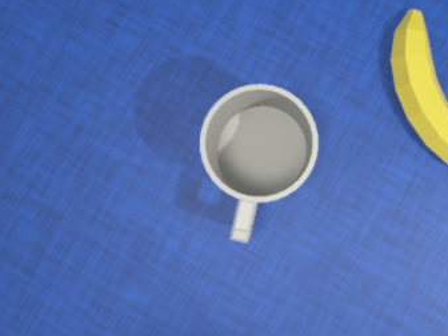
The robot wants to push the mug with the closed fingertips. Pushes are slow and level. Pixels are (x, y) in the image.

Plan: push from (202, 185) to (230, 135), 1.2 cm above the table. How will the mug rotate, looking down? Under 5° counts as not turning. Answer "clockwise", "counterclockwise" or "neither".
clockwise

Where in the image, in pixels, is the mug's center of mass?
(259, 155)

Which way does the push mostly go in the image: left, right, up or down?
up
